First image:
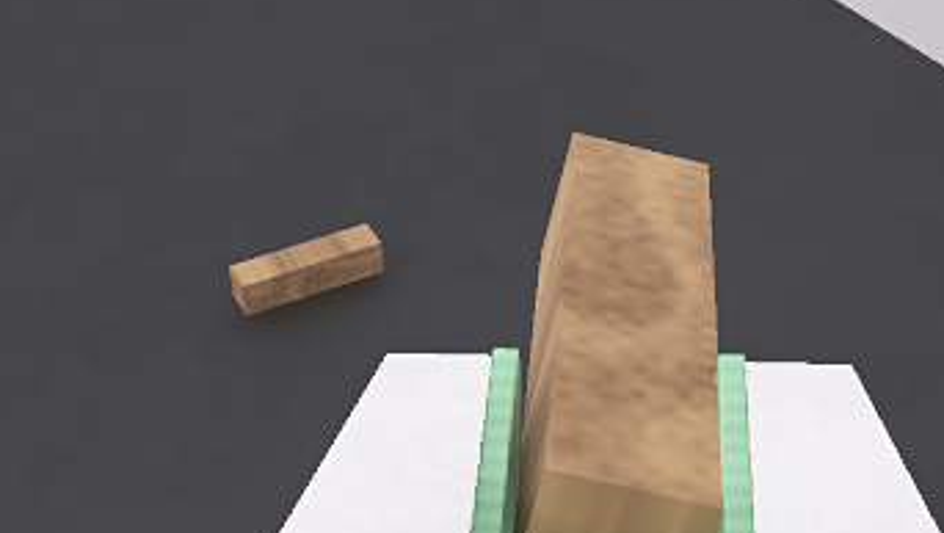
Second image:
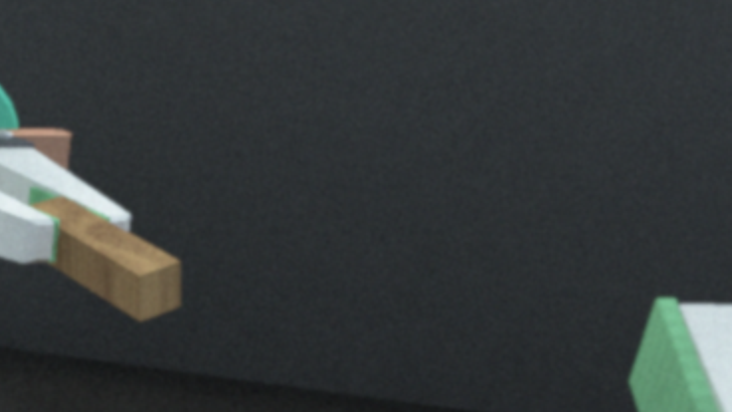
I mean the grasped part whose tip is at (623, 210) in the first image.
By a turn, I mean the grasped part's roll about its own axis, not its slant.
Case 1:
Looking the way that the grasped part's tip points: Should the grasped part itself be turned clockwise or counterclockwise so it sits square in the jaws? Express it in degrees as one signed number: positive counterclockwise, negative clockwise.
13
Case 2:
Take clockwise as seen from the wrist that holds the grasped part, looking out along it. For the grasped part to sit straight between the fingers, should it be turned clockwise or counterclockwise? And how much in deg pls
counterclockwise, 13°
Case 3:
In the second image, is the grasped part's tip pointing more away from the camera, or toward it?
toward
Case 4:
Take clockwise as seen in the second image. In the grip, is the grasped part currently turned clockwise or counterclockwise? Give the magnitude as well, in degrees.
counterclockwise, 13°
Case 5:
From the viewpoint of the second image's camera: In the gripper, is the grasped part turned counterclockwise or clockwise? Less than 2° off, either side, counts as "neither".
counterclockwise
